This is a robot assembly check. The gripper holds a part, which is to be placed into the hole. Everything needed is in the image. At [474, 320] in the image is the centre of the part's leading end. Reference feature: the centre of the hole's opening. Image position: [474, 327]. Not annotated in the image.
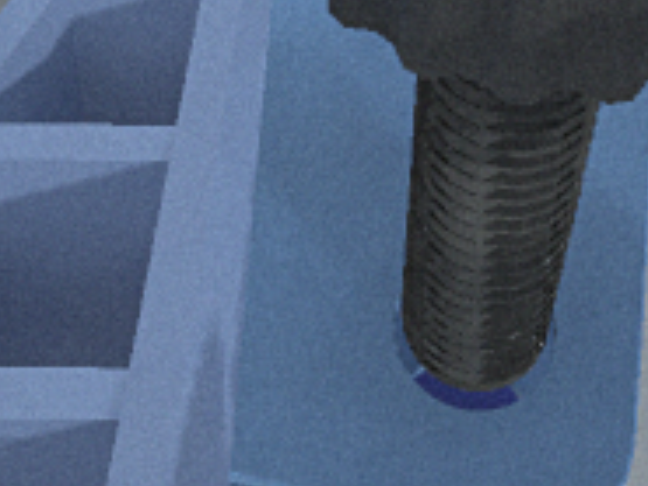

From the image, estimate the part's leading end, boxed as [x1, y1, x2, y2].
[406, 255, 543, 389]

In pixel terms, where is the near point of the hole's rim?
[463, 409]

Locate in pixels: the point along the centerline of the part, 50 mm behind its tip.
[514, 41]

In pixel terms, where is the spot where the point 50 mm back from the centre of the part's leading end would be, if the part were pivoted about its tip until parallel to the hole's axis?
[514, 42]

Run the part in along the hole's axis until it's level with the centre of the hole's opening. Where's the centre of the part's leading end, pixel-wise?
[473, 330]

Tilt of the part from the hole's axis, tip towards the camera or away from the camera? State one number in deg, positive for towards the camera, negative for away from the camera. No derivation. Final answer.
0.1

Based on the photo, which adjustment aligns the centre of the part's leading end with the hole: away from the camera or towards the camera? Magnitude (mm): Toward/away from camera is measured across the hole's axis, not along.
away, 0.3 mm

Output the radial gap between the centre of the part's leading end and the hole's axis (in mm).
0.4 mm
